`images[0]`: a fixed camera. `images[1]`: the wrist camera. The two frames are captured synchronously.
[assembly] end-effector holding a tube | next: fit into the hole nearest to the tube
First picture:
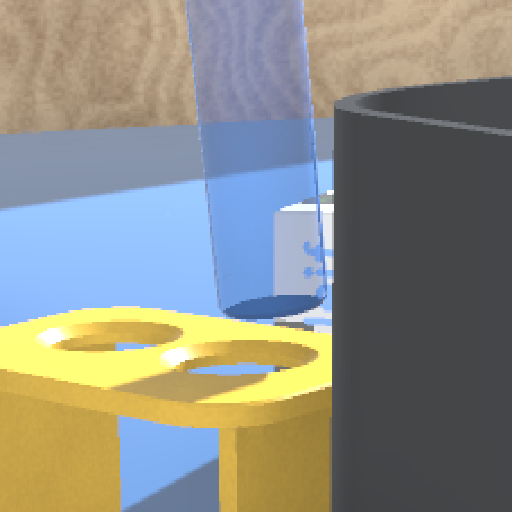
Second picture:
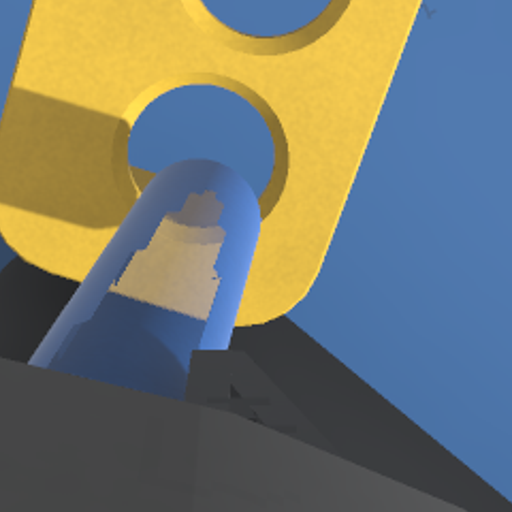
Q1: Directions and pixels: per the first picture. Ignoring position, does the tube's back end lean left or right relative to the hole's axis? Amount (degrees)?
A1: left, 5°
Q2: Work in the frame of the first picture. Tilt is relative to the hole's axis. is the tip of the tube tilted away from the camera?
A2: yes
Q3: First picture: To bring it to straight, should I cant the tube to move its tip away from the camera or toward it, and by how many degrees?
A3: Tip toward the camera, 2°
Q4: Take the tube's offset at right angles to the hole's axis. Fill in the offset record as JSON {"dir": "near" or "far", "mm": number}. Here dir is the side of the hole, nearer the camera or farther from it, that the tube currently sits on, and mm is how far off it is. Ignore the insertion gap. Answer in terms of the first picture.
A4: {"dir": "near", "mm": 1.8}
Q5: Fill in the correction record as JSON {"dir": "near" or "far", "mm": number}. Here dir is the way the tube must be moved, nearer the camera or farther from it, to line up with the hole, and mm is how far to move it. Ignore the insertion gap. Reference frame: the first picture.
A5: {"dir": "far", "mm": 1.8}
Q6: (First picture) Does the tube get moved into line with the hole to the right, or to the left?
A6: left
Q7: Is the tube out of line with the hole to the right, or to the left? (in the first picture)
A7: right
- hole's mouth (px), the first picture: (238, 356)
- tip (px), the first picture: (273, 306)
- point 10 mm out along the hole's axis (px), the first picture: (238, 286)
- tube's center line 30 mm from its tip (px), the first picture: (252, 87)
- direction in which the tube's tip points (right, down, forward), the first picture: [0.16, 0.92, 0.35]
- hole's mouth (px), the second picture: (200, 160)
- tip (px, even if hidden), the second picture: (200, 217)
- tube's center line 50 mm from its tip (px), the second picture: (135, 358)
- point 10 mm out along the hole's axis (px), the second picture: (197, 183)
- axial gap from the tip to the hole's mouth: 7.3 mm
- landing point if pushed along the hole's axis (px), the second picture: (202, 199)
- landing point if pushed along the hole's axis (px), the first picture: (273, 358)
